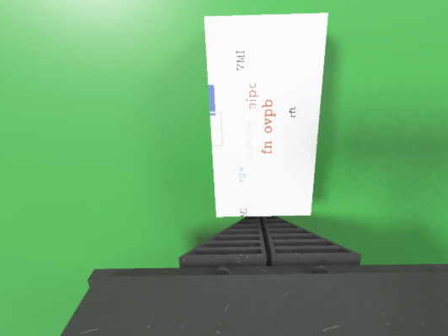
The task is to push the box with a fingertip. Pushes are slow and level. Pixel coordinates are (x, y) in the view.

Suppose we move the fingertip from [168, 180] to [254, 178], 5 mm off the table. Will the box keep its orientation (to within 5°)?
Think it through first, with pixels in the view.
In the view, it goes mostly right.
The center of mass is at [261, 119]. Projected to the push's height, it's at [259, 114].
The push's line passes below the center of mass.
Pushing right, below the center of mass, turns it counterclockwise.
Answer: No.
